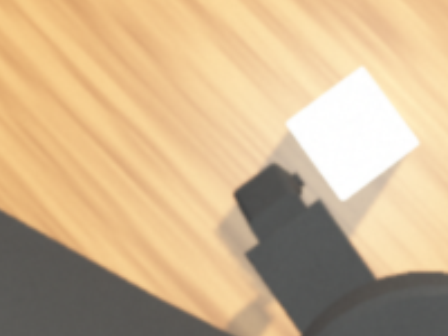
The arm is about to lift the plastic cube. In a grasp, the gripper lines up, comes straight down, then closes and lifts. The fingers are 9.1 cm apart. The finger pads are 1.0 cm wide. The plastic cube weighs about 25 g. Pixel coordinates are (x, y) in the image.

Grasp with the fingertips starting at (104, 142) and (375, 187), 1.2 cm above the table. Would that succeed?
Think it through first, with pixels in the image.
Way in: clear.
The fingers overlap it by 1.8 cm from their tips.
They only catch its edge, so the first finger pushes it aside.
Answer: No.
